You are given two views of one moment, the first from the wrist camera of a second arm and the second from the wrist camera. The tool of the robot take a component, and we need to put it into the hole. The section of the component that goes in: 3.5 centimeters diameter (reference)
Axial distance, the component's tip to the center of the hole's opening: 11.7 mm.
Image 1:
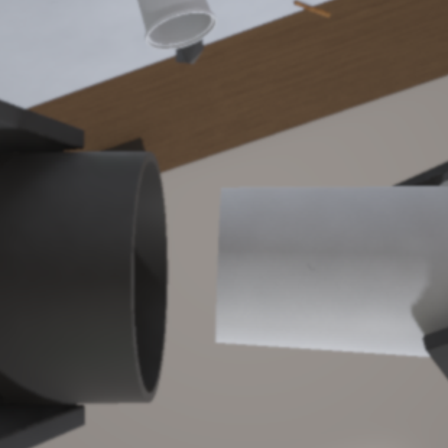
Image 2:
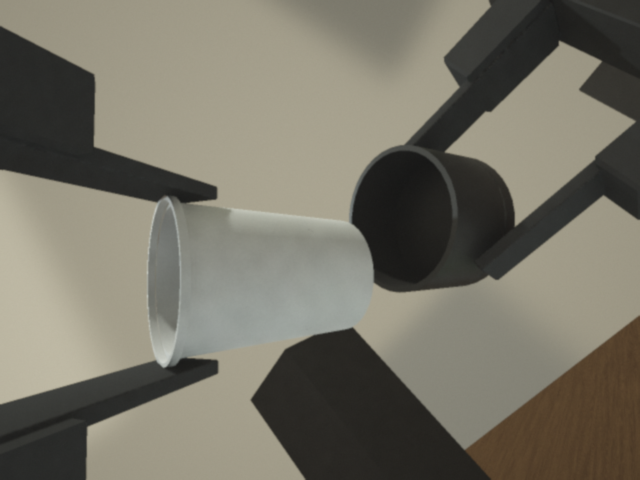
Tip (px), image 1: (219, 264)
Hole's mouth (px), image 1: (153, 275)
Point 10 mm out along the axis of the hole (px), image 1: (207, 274)
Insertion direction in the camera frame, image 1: [-1.00, 0.01, -0.02]
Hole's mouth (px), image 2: (394, 219)
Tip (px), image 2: (338, 274)
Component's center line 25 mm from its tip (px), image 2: (268, 276)
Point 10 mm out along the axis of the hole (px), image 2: (370, 218)
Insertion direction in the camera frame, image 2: [0.82, 0.00, 0.57]
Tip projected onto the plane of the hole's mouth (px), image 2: (365, 272)
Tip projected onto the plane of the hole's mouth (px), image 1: (167, 264)
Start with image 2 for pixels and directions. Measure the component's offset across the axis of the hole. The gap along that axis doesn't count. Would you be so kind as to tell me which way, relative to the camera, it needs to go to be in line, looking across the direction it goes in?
Toward the camera
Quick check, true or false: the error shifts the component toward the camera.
False
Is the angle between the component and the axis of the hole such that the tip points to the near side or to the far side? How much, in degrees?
2 degrees to the near side
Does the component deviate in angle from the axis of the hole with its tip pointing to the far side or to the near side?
Near side
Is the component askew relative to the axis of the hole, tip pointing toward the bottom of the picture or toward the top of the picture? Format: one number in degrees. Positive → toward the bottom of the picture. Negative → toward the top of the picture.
1
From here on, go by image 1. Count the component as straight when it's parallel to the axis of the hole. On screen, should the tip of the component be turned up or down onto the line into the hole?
down
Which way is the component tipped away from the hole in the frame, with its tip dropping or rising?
rising
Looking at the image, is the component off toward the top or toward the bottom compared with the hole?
It's off toward the top of the image.
